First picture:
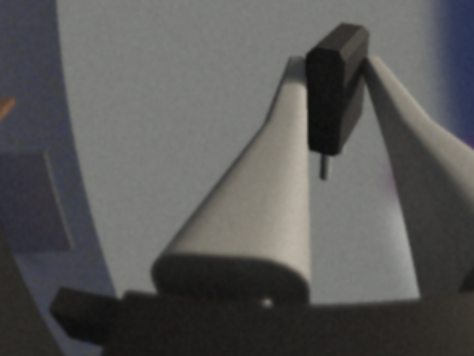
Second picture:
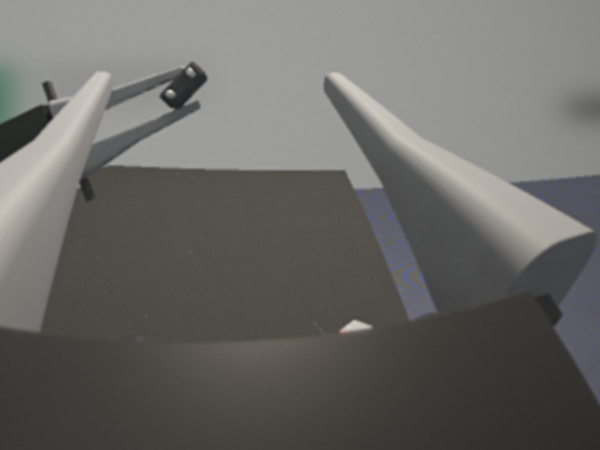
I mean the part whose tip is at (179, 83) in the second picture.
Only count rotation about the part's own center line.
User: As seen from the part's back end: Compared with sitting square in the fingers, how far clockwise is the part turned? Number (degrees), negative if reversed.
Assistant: +23
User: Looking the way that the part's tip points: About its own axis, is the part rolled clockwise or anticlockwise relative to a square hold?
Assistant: Clockwise
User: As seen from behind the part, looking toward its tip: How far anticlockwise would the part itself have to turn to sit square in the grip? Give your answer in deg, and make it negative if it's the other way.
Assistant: +23
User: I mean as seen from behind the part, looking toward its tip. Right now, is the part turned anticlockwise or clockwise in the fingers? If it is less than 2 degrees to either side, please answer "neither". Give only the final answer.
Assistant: Clockwise
